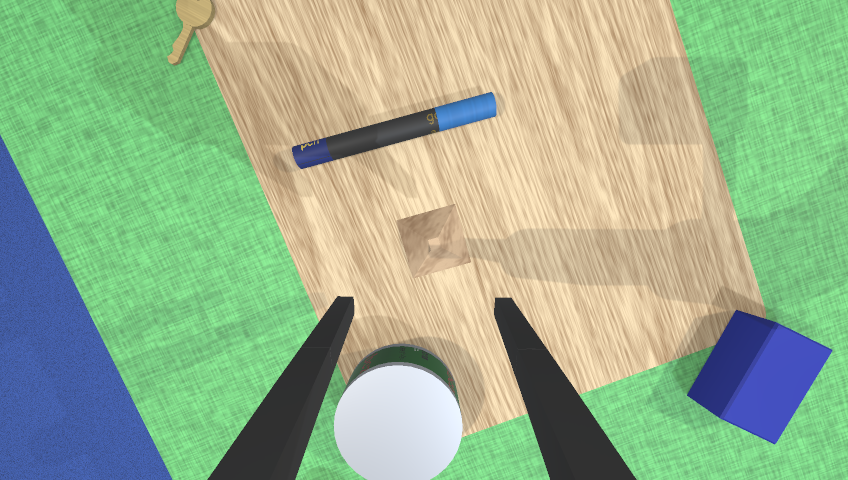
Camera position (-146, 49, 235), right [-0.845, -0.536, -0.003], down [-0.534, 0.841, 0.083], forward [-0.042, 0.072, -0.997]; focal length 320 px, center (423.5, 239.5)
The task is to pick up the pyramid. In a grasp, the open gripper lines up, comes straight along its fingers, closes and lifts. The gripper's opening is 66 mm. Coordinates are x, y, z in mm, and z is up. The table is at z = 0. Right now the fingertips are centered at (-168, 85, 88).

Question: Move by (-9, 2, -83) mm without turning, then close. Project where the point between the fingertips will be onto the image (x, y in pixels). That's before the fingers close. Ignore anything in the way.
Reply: (432, 281)

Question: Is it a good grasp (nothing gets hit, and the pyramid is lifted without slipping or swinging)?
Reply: No

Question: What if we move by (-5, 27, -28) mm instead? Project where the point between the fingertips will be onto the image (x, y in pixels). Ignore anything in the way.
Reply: (405, 334)

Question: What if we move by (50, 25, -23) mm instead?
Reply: (321, 281)

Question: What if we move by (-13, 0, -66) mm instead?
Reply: (440, 286)

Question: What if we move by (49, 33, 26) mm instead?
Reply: (274, 326)

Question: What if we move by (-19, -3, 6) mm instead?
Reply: (463, 324)

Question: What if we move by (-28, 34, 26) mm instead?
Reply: (437, 430)

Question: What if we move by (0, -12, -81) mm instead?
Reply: (433, 258)

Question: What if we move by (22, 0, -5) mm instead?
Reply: (385, 277)
